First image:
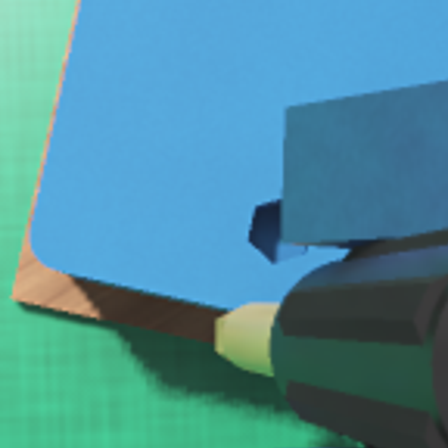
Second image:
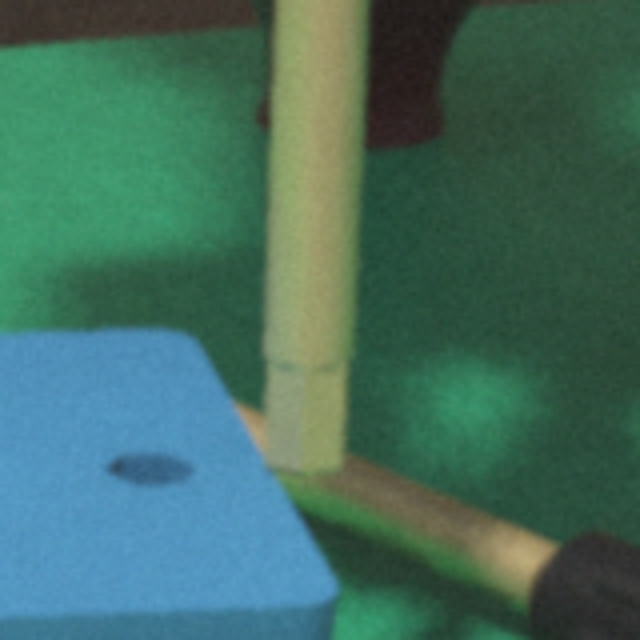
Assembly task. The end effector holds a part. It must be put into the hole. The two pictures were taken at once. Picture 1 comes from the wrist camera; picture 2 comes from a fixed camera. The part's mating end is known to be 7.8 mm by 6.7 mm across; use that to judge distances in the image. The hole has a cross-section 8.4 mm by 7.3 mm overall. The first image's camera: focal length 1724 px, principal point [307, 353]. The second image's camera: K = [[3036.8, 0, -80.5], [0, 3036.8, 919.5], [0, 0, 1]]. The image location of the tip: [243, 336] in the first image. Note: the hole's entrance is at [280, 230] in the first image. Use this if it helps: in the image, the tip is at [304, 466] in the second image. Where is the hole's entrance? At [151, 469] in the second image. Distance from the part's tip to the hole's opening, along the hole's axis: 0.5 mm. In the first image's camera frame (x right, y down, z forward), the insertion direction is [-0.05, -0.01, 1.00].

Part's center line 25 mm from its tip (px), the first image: [275, 339]
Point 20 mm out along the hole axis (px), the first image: [286, 219]
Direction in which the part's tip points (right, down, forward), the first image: [-0.17, -0.02, 0.98]
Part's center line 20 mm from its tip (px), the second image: [313, 240]
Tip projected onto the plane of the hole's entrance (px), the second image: [304, 471]
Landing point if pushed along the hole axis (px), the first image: [243, 336]
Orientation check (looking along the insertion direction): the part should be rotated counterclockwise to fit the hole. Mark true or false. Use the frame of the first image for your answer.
False
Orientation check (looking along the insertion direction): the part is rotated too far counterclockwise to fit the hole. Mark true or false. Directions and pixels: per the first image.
True
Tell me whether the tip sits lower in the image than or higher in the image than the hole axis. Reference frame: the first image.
Lower
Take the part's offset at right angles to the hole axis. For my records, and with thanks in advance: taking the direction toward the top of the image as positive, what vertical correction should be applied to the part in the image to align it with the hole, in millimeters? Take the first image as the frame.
+13 mm
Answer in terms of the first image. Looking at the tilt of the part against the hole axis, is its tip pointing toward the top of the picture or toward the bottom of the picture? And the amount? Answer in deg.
1 degree up
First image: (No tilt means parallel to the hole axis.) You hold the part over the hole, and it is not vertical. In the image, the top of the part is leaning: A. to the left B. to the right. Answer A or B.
B
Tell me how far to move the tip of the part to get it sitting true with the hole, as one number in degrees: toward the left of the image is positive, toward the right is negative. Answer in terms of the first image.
-7°
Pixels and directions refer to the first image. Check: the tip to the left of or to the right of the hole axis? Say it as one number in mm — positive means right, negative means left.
-5
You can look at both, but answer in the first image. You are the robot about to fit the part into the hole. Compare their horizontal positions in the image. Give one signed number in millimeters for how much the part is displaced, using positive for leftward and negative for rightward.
+5 mm
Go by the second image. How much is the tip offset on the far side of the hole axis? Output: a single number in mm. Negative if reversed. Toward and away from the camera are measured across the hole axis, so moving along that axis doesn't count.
2
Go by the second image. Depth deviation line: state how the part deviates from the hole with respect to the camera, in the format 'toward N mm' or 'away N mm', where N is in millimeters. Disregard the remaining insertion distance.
away 2 mm
